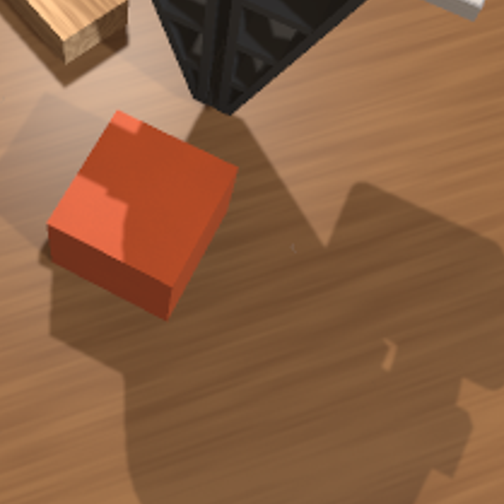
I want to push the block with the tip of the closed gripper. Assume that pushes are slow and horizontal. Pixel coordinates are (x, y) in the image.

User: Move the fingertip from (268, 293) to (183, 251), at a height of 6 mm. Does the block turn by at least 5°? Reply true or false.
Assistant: false
